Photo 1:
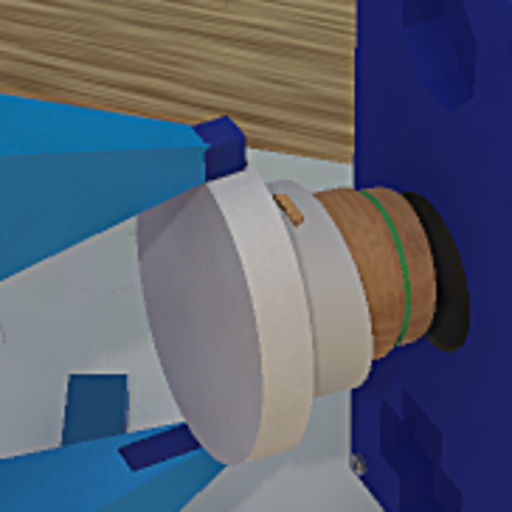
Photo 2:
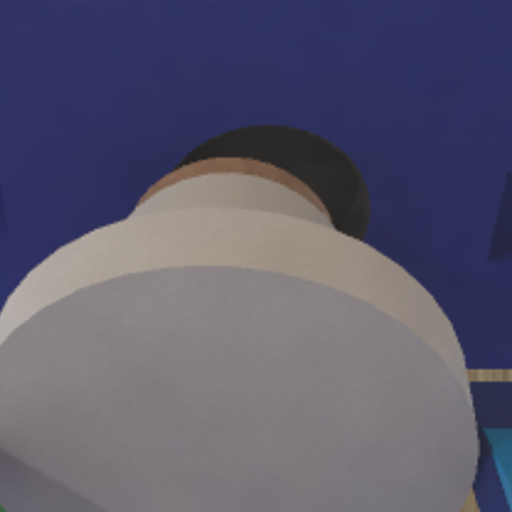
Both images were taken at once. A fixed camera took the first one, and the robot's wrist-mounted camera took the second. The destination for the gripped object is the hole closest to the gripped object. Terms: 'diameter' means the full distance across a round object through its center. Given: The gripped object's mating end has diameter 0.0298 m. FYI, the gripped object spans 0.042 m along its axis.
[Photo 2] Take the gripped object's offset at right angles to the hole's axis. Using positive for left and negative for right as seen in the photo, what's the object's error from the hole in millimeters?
+5 mm
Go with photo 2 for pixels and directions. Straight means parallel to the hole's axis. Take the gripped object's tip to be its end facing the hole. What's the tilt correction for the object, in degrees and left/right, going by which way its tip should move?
4.2° left
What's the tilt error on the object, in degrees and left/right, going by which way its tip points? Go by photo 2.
4.2° right
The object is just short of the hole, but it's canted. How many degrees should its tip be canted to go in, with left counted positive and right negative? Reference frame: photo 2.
+4.2°
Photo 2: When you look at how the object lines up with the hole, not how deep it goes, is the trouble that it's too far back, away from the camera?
No
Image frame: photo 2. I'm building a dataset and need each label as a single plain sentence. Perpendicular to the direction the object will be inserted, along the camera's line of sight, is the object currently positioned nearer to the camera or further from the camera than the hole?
It is positioned nearer to the camera.
